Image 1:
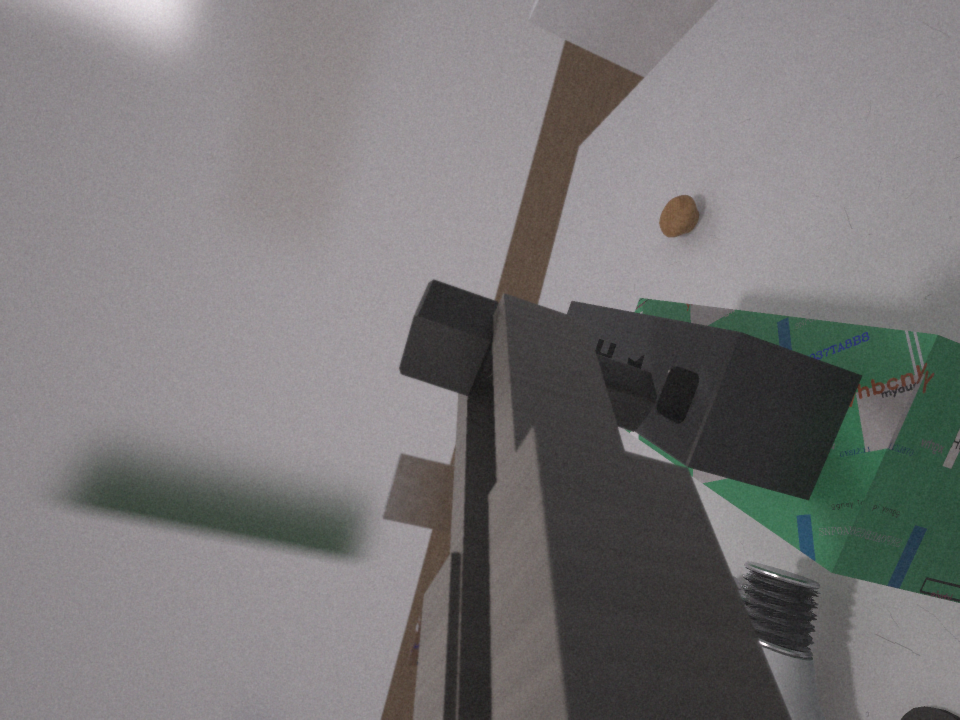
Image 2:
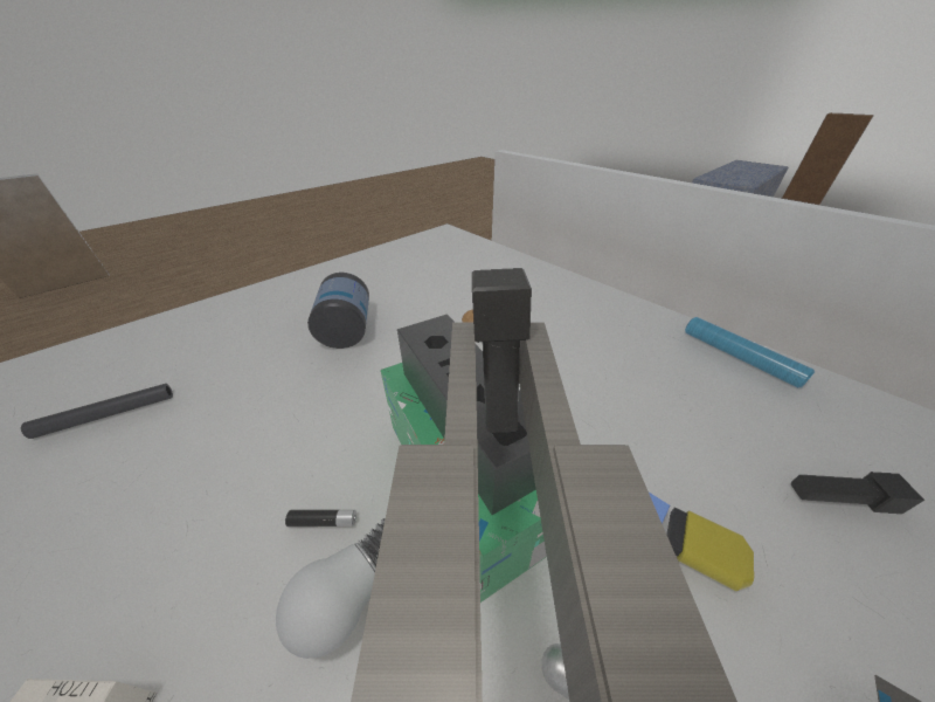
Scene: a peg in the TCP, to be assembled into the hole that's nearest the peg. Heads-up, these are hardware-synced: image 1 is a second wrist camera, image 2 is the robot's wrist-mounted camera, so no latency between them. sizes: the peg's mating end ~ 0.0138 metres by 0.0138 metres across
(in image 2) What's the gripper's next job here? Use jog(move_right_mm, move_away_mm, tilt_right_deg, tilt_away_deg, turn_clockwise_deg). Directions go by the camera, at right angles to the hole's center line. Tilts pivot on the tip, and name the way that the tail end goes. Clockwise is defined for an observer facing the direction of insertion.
jog(3.1, 4.0, 4, -7, -30)

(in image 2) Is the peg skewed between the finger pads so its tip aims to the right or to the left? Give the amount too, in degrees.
3 degrees right

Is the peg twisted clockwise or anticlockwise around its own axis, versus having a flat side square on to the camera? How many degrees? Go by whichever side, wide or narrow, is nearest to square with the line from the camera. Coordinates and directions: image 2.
4 degrees anticlockwise
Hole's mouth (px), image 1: (676, 393)
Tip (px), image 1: (641, 401)
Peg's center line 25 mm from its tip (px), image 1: (558, 373)
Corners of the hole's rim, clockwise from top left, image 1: (671, 364), (701, 374), (681, 425), (653, 410)
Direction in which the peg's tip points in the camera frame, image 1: [0.94, 0.32, 0.09]
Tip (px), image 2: (501, 421)
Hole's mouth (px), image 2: (507, 429)
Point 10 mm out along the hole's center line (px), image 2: (508, 415)
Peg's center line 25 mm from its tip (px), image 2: (500, 375)
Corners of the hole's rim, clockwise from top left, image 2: (485, 424), (511, 412), (529, 434), (503, 447)
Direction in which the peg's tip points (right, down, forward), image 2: [0.06, 0.85, 0.52]
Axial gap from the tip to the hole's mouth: 10 mm
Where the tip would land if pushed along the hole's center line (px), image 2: (500, 435)
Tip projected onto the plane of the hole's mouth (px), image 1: (672, 411)

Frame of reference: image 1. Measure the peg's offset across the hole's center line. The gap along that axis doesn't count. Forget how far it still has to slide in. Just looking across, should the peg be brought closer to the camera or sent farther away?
farther away
